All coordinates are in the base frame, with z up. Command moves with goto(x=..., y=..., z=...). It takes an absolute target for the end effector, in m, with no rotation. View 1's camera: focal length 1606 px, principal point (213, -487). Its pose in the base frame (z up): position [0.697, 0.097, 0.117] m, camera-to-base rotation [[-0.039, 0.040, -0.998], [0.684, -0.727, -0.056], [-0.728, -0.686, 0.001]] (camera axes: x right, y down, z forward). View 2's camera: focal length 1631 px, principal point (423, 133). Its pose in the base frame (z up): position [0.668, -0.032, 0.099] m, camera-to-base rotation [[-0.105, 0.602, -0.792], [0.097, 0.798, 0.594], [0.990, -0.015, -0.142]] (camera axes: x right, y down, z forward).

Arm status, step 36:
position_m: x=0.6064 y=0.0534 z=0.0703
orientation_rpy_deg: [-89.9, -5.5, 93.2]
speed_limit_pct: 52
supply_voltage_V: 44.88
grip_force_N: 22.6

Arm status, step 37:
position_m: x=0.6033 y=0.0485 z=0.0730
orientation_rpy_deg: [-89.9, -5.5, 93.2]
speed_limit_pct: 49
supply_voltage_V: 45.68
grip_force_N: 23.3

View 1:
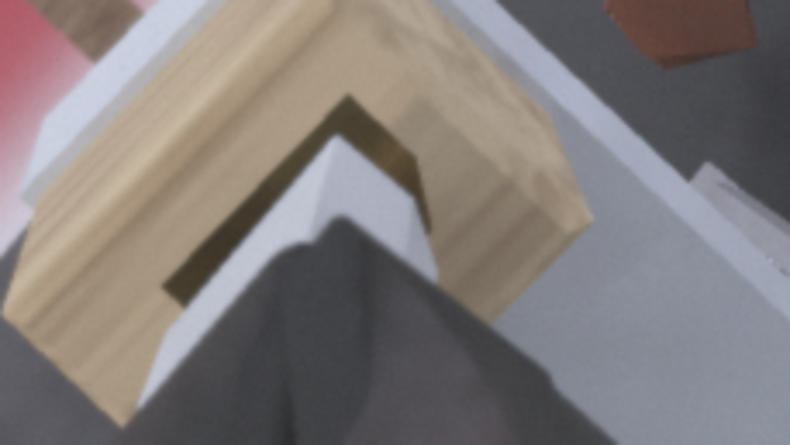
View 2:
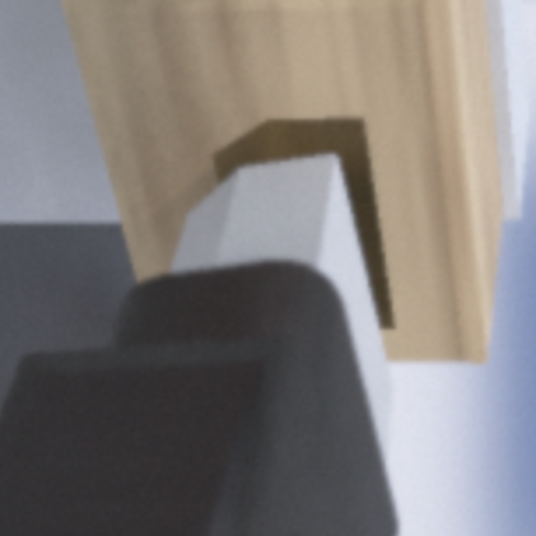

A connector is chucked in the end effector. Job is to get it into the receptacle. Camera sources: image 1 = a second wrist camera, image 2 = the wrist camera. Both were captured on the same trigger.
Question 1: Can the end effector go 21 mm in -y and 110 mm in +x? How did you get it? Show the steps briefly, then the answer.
Now at x=0.6033 y=0.0485 z=0.0730
Move by x=0.1100 y=-0.0210 z=0.0000
x: 0.6033 + 0.1100 = 0.7133
y: 0.0485 - 0.0210 = 0.0275
z: 0.0730 + 0.0000 = 0.0730
Answer: goto(x=0.7133, y=0.0275, z=0.0730)
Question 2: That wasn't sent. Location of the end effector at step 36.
x=0.6064 y=0.0534 z=0.0703
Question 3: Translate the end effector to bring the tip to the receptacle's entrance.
goto(x=0.5967, y=0.0485, z=0.0731)
